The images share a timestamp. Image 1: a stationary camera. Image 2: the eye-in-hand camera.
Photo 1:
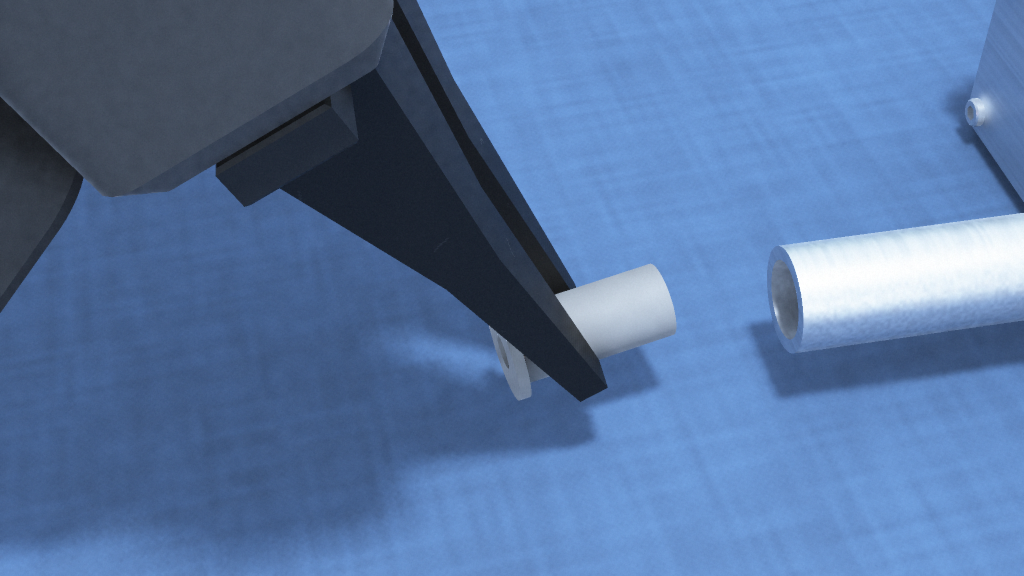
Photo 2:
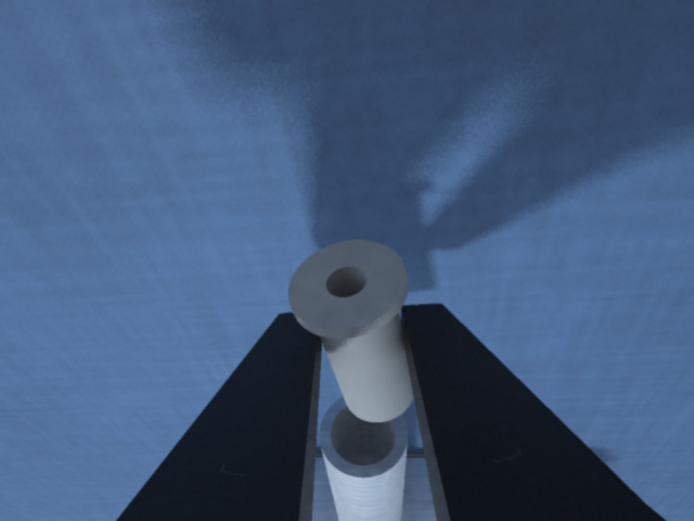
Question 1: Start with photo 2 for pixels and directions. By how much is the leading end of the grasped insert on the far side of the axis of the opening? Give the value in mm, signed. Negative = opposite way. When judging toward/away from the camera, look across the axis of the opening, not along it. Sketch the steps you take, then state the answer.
Photo 2: tip at [379, 389], opening at [363, 432]
Photo 1: tip at [661, 299], opening at [784, 299]
Let g be the gap along the axis, d the offset away from photo 2's camera, and s the offset to the right in photo 2
s ≈ 3.6 mm
In photo 2 it looks 7.3 mm out along the axis: 0.38 g + 0.92 d - 0.04 s = 7.3
In photo 1 it looks 21.0 mm out along the axis: 0.95 g + 0.21 d + 0.21 s = 21.0
Solving: g = 21.5 mm, d = -0.8 mm
So: -0.8

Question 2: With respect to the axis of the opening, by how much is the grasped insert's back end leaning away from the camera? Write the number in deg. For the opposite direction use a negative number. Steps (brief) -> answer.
Tip at [379, 389]
20 mm back along its center line: [358, 322]
If it were straight, that would be at [378, 331]
The difference has a component of 11.0 px further from the camera
At about 5.36 px/mm, that's 11.0 / 5.36 = 2.1 mm
Its back end leans asin(2.1 / 20) = 6° that way, so its tip points nearer to the camera
So: 6

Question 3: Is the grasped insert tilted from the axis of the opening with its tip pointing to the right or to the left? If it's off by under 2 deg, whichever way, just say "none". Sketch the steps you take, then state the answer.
Tip at [379, 389]
20 mm back along its center line: [358, 322]
If it were straight, that would be at [378, 331]
The difference has a component of 18.8 px to the left
At about 6.33 px/mm, that's 18.8 / 6.33 = 3.0 mm
Its back end leans asin(3.0 / 20) = 9° that way, so its tip points to the right
So: right

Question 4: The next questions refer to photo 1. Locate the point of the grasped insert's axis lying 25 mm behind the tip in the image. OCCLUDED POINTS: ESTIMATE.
[527, 343]

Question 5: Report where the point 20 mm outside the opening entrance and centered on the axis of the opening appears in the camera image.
[674, 314]

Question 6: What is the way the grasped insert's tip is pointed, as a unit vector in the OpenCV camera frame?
[0.94, -0.30, 0.15]

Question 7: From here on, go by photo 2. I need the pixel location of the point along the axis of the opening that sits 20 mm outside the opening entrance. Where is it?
[360, 390]

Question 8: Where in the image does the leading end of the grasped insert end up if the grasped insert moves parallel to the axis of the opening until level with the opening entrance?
[380, 435]

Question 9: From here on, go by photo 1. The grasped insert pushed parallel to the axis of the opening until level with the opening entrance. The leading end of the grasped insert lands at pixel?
[778, 283]

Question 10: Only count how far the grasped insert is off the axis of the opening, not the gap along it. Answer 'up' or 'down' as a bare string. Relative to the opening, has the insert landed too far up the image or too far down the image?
up

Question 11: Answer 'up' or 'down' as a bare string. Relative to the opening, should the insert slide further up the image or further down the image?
down

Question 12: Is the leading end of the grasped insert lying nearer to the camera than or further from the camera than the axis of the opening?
further
